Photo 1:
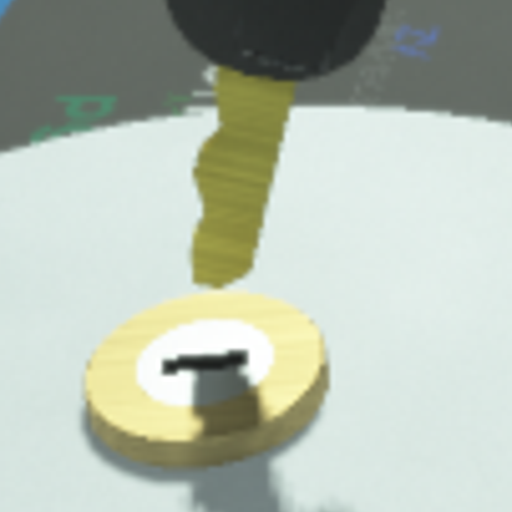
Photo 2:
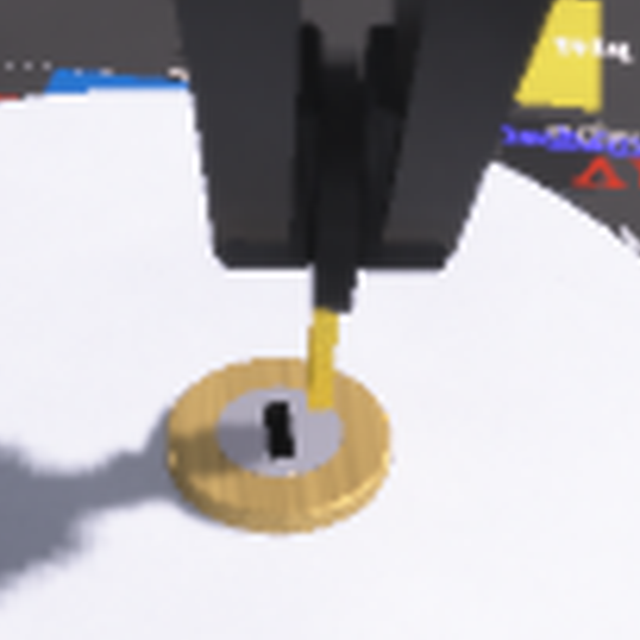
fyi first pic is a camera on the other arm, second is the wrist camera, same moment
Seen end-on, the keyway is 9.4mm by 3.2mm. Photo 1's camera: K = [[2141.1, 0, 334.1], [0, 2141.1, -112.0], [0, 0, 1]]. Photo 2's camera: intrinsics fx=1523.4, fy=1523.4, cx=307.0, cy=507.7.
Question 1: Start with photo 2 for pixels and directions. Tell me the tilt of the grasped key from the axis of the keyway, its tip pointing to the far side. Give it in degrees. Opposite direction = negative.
19

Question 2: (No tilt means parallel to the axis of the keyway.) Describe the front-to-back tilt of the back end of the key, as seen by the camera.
Leaning toward the camera

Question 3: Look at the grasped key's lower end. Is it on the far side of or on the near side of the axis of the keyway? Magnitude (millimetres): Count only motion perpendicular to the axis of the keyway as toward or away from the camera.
Near side, 1 mm
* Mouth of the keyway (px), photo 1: (204, 362)
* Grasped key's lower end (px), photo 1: (207, 279)
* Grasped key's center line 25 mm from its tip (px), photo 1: (251, 87)
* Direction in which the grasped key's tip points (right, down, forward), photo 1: [-0.21, 0.88, 0.43]
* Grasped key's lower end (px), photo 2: (317, 387)
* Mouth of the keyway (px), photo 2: (279, 430)
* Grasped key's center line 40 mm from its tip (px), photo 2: (334, 172)
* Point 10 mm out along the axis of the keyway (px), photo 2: (280, 367)
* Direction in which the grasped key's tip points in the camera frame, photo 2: [-0.03, 0.41, 0.91]
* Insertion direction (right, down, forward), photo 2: [-0.03, 0.68, 0.74]
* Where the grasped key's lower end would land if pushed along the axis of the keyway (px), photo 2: (315, 436)
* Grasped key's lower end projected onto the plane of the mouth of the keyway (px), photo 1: (216, 338)

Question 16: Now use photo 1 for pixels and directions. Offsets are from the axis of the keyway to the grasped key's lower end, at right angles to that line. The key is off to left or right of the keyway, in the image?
Right

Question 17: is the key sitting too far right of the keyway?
yes

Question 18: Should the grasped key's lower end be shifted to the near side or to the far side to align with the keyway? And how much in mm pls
Near side, 4 mm

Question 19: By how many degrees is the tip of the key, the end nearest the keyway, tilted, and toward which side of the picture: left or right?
18° to the left

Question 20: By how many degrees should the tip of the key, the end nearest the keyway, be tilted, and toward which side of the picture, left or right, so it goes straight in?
18° to the right
